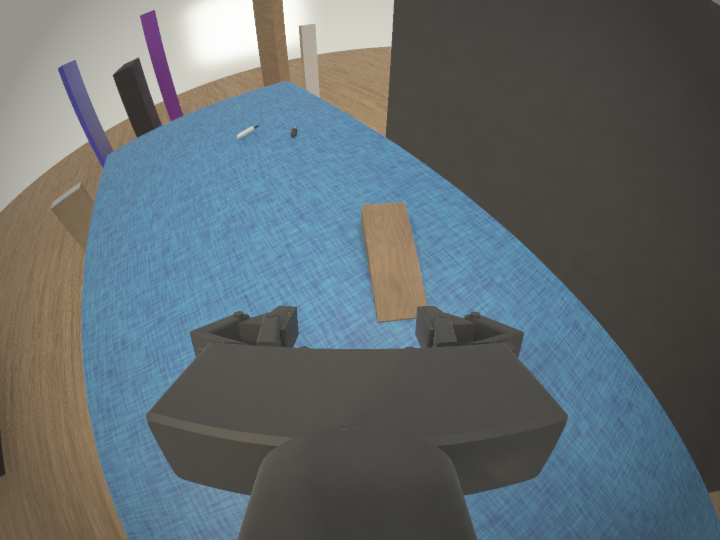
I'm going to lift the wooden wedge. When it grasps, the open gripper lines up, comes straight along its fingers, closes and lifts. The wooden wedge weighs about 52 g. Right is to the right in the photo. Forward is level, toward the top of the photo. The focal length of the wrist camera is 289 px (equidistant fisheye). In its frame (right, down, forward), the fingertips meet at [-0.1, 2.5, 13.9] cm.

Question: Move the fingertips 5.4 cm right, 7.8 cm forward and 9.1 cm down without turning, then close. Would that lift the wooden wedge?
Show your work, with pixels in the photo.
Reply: Open fingertips: [385, 286] and [447, 285]
Their height above the table: 0.8 cm
Way in: a finger hits the wooden wedge at [376, 296].
Answer: No

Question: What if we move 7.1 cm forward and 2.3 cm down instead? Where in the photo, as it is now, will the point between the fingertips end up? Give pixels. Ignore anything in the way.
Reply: [357, 242]

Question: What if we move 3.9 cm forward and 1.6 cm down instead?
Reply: [357, 274]

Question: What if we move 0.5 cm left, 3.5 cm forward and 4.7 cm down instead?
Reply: [349, 305]

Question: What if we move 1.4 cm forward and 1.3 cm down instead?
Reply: [357, 308]
